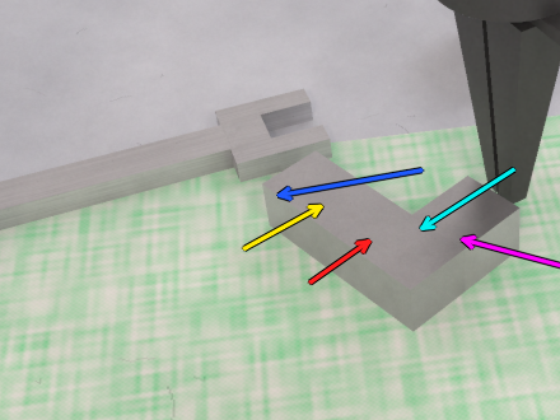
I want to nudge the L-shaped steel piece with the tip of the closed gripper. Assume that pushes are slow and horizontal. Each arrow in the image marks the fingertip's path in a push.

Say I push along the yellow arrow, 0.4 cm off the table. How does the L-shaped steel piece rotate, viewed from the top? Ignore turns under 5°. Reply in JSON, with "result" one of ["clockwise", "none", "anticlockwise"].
{"result": "clockwise"}

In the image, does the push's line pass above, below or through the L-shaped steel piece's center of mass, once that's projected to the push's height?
Above it

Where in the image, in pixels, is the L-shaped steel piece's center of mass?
[390, 235]

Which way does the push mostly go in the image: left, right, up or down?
right
